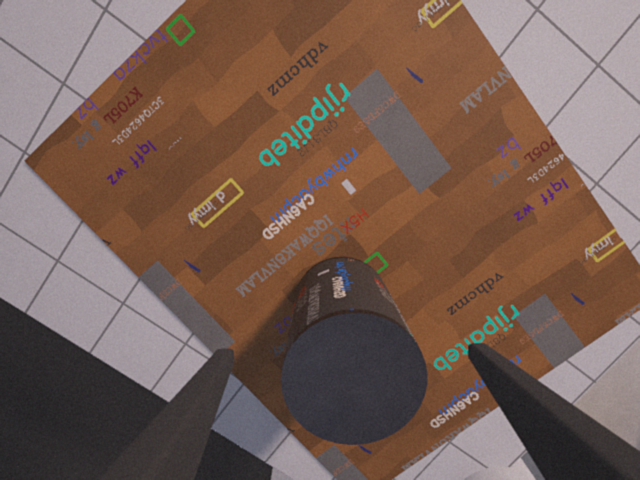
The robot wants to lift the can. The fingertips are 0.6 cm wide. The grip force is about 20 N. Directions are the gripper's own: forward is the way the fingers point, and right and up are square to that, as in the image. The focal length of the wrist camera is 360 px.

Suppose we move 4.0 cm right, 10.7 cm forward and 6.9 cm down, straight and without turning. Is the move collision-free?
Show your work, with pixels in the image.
Path of the gripper's tip: (350, 352) to (396, 364)
Height above the table: 15.3 cm to 4.7 cm
After 5.5 cm, a finger hits the can at (291, 358).
Answer: No

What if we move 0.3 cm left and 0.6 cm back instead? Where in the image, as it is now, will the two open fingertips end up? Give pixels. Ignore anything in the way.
(221, 364) and (466, 359)

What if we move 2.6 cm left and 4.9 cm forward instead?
(204, 305) and (375, 301)

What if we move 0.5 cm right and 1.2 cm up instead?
(247, 325) and (485, 320)

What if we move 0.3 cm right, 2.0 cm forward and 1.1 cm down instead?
(254, 354) and (454, 350)
